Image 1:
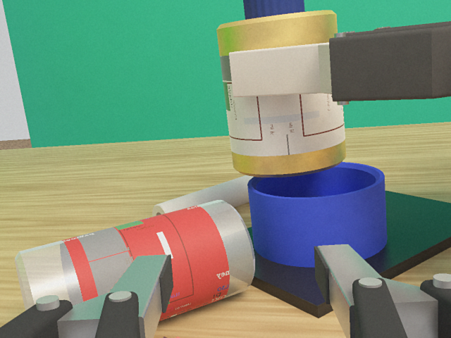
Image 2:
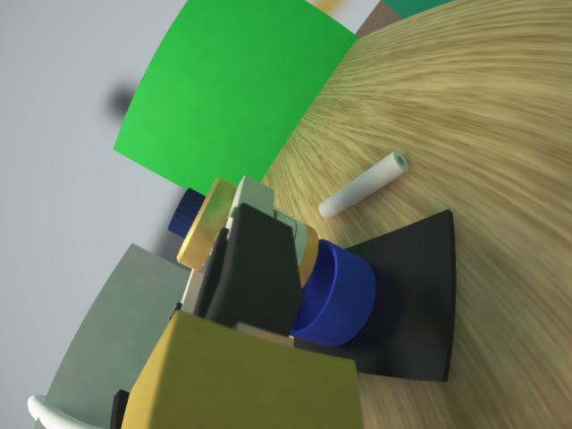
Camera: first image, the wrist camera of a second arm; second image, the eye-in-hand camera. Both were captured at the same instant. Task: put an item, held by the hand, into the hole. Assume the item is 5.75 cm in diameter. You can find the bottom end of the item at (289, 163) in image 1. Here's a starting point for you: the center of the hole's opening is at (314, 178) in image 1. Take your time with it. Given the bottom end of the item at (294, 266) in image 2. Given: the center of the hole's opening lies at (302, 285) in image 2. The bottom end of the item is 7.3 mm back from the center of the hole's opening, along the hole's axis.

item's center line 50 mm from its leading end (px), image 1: (279, 64)
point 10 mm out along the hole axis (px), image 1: (312, 158)
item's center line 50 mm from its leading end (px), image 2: (227, 234)
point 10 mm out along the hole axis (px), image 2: (290, 280)
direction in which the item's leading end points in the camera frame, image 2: [0.84, 0.46, 0.30]
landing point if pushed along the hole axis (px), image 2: (303, 270)
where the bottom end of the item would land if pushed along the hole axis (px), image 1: (290, 177)
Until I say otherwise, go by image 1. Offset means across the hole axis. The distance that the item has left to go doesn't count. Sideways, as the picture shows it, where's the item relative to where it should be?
Too far left
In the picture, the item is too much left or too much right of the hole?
Too much left
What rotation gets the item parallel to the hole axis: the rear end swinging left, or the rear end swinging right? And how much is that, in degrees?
right, 1°
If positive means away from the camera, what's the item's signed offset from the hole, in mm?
+6 mm
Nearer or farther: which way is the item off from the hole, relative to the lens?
Farther
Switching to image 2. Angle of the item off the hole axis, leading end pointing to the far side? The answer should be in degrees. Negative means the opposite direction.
-1
